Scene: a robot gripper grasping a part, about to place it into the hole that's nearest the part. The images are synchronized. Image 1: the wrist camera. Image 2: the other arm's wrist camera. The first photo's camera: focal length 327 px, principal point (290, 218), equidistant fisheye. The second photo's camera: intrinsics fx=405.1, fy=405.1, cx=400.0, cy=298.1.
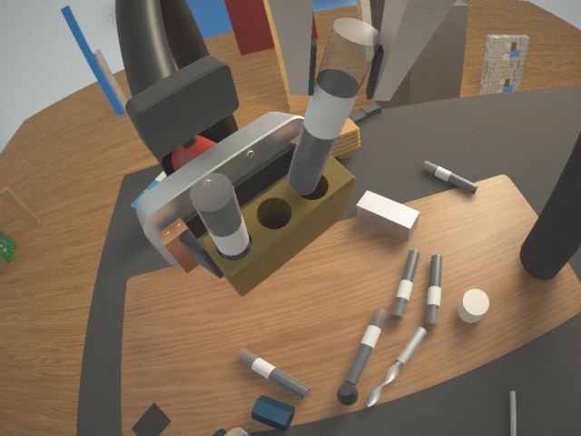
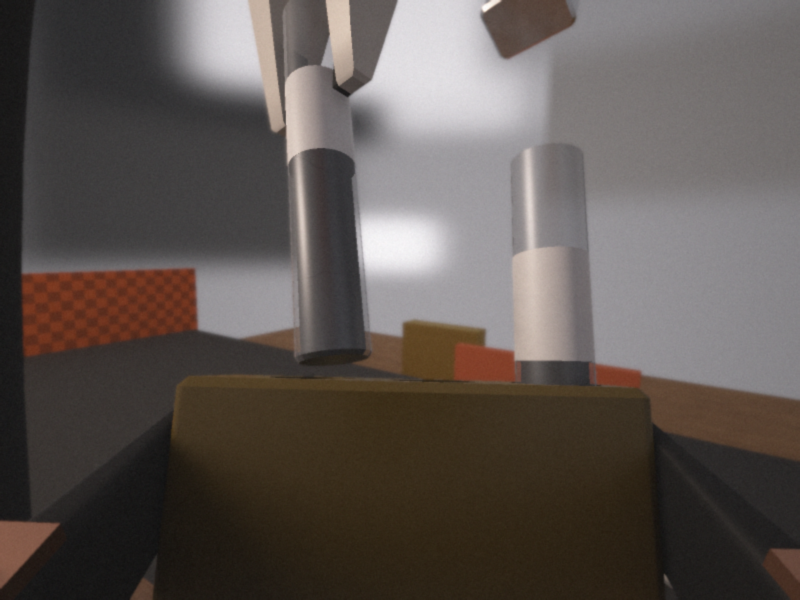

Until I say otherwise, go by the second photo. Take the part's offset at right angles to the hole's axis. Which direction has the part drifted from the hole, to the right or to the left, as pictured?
It has drifted to the right.
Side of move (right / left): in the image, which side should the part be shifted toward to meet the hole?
Left
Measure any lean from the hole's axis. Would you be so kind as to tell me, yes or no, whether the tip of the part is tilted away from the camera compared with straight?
No
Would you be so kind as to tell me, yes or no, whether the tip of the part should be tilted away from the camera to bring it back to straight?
Yes
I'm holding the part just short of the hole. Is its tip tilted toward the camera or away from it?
Toward the camera.
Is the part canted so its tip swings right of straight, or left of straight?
Right
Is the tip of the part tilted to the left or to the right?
The tip is tilted to the right.
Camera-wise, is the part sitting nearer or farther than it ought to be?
nearer
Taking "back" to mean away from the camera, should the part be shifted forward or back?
back
